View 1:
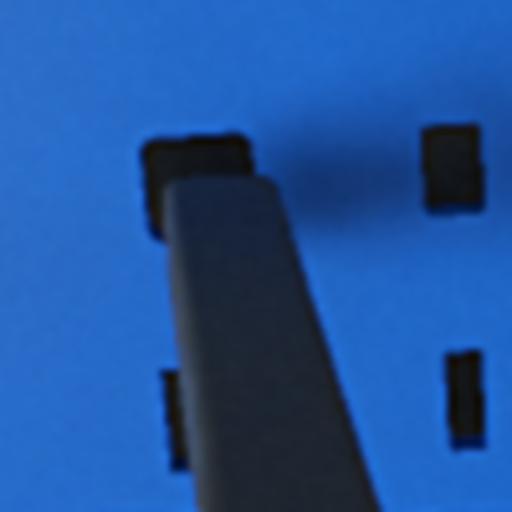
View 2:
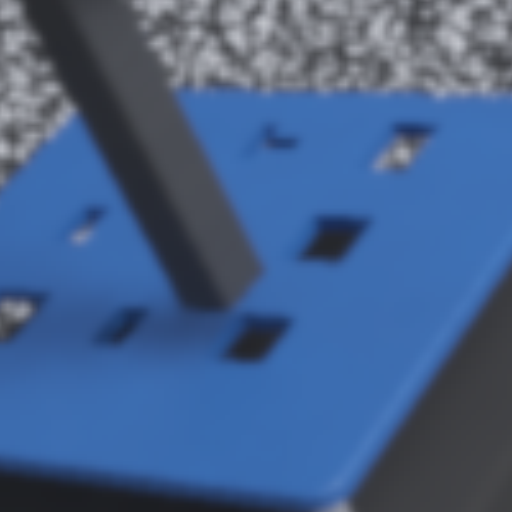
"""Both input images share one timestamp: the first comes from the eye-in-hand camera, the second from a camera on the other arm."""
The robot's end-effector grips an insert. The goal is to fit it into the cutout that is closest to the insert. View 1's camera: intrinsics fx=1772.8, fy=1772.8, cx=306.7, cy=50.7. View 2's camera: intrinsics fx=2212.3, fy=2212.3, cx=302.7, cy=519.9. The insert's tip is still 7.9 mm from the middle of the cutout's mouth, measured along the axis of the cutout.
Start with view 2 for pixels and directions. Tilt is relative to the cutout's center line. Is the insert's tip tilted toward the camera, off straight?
Yes.
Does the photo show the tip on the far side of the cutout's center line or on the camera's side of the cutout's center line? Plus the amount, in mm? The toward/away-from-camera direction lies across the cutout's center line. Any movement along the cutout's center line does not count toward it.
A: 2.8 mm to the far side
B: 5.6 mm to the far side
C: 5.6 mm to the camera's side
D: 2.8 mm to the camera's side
A
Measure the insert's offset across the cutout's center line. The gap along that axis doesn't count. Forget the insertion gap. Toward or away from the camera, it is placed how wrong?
Too far away from the camera
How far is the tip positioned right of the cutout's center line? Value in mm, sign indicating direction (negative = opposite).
-0.8
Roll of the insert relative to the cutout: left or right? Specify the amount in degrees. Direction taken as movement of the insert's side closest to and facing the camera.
Left, 4.4°
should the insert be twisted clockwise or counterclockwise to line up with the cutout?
counterclockwise
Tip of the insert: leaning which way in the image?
Right
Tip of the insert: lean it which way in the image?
Left
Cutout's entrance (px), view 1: (199, 188)
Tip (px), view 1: (221, 229)
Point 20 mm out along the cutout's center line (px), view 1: (186, 265)
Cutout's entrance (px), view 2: (249, 338)
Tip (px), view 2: (224, 290)
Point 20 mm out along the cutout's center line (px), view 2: (206, 232)
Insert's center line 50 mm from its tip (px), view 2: (75, 7)
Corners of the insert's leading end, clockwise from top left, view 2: (218, 268), (270, 268), (230, 313), (179, 312)
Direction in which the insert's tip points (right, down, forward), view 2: [0.40, 0.74, 0.54]
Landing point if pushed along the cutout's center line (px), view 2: (241, 330)
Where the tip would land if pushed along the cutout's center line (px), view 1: (225, 200)
